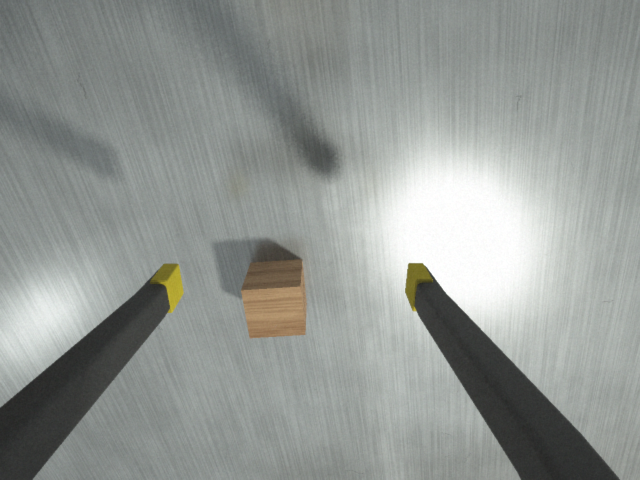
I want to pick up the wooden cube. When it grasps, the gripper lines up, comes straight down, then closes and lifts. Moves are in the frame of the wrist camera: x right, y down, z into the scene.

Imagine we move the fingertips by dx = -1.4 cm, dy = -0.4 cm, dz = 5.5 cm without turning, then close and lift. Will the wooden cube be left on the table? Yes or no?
Yes

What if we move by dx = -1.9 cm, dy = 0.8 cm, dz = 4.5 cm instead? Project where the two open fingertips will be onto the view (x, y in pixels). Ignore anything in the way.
(176, 285) and (354, 284)
